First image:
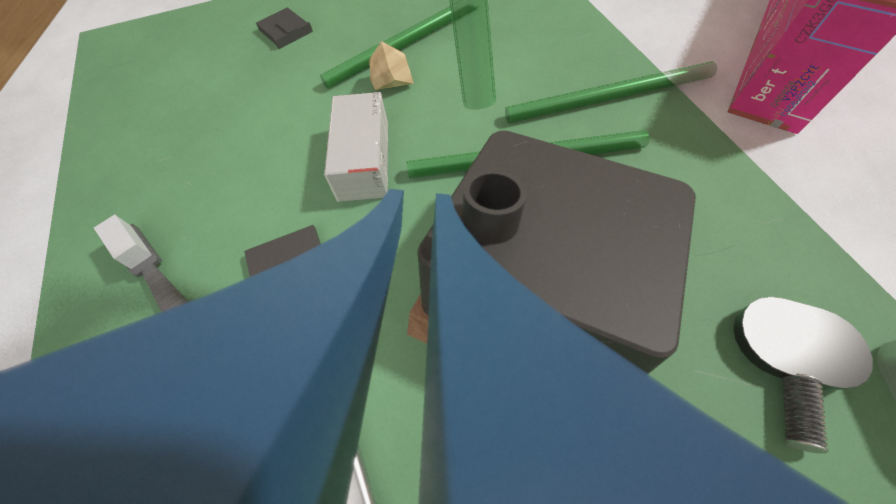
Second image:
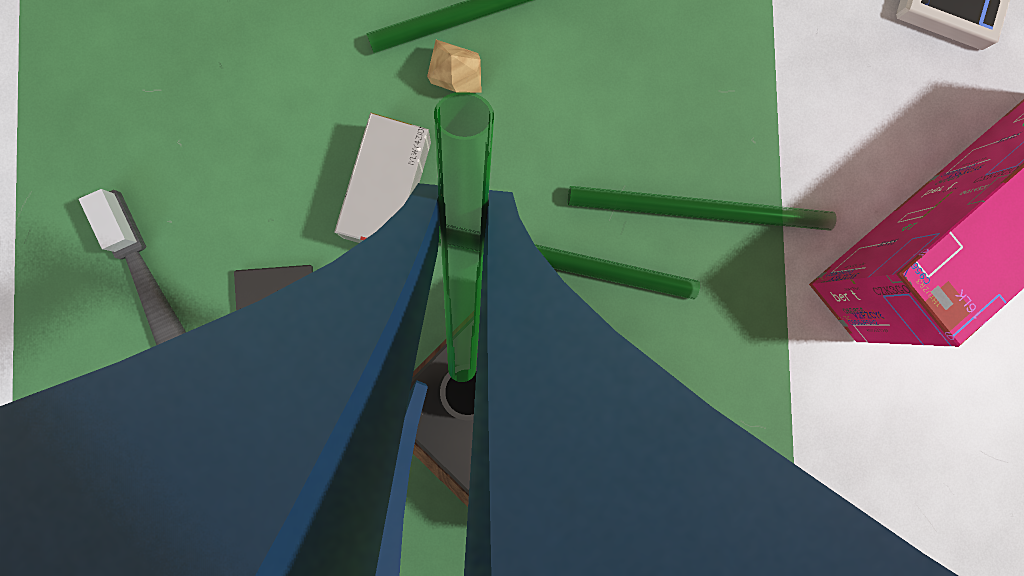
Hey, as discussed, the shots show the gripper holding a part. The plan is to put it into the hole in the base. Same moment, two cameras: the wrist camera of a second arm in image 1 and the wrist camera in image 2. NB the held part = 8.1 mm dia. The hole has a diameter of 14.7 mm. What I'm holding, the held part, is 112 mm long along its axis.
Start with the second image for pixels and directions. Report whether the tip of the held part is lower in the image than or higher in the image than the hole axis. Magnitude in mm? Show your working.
Tip at (462, 368), hole at (467, 392)
Gap along the axis ≈ 25.0 mm
Pushed straight in, it lands at (454, 371)
Its miss has a component of 20.2 px toward the top of the picture
Scale that way ≈ 3.09 px/mm
Offset = 20.2 / 3.09 = 6.5 mm
=> 6.5 mm higher

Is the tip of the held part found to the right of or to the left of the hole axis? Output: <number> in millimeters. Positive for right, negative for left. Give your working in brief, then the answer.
Tip at (462, 368), hole at (467, 392)
Gap along the axis ≈ 25.0 mm
Pushed straight in, it lands at (454, 371)
Its miss has a component of 13.5 px left
Scale that way ≈ 3.06 px/mm
Offset = 13.5 / 3.06 = 4.4 mm
=> -4.4

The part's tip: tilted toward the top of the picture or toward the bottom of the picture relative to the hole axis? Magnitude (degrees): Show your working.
Tip at (462, 368)
50 mm back along its center line: (462, 299)
If it were straight, that would be at (484, 359)
The difference has a component of 59.9 px toward the top of the picture
At about 4.59 px/mm, that's 59.9 / 4.59 = 13.1 mm
Its back end leans asin(13.1 / 50) = 15° that way, so its tip points toward the bottom of the picture
=> 15° down
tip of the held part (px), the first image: (479, 102)
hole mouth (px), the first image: (494, 191)
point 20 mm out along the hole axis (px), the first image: (504, 132)
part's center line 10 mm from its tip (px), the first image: (475, 59)
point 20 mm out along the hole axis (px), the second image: (475, 391)
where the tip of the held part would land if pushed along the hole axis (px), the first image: (472, 179)
